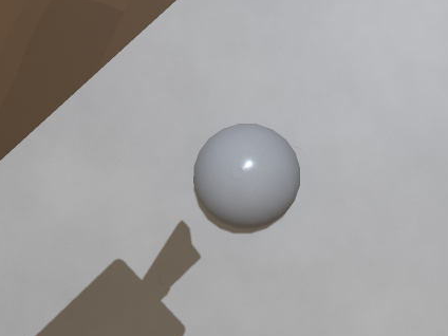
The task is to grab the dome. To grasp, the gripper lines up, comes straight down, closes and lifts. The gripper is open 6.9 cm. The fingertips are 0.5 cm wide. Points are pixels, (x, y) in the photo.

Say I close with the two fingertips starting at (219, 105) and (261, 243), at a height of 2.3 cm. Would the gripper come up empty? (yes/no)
yes
